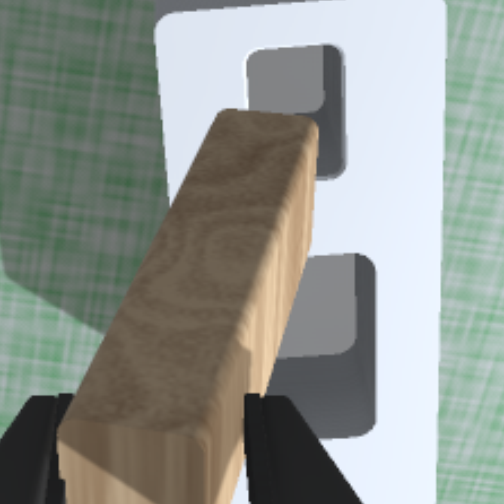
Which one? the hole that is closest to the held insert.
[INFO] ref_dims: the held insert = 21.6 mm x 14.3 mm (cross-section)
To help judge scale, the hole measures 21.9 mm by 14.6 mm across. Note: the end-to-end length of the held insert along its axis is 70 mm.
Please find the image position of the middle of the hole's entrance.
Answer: (295, 115)
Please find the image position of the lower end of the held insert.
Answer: (263, 183)
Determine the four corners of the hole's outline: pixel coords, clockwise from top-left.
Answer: (245, 51), (341, 44), (343, 175), (252, 182)
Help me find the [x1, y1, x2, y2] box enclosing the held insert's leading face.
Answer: [212, 106, 319, 255]
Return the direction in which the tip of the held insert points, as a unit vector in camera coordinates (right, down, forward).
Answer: [0.25, -0.54, 0.81]
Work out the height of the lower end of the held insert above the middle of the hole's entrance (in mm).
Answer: 26.0
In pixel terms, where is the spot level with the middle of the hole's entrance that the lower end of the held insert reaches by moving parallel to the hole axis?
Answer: (252, 115)
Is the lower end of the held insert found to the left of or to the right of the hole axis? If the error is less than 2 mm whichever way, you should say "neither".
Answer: left
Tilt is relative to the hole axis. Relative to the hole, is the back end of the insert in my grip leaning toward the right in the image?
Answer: No
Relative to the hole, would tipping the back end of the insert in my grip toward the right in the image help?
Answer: Yes
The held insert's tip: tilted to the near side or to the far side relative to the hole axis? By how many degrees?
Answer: 1° to the near side
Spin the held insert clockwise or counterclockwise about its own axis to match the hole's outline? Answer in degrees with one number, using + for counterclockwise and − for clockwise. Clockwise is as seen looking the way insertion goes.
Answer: 5
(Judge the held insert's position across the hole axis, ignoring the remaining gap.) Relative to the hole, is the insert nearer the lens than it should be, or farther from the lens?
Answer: Nearer
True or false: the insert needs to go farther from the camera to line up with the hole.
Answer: True
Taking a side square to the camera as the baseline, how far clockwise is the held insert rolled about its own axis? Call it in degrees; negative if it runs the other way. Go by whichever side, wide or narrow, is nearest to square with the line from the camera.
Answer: -17
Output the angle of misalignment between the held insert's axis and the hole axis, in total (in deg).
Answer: 15
